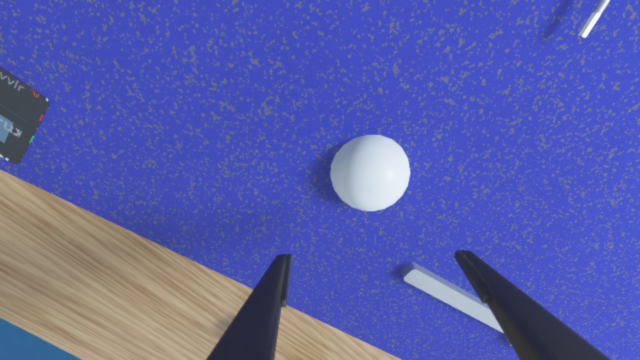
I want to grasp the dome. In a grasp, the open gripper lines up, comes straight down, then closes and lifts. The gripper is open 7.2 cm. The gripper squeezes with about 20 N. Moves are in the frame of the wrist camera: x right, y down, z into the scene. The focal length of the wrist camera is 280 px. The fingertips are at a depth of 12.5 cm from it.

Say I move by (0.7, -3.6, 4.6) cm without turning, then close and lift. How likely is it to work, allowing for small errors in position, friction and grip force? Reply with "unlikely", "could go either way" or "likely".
likely

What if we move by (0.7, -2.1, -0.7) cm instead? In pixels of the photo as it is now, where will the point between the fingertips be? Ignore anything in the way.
(392, 210)

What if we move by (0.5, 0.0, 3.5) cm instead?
(370, 238)

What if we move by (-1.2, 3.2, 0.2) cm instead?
(345, 323)

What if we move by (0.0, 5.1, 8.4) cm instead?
(351, 293)

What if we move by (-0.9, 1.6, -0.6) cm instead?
(354, 296)

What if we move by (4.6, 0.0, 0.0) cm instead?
(476, 254)

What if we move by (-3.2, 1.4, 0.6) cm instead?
(301, 280)
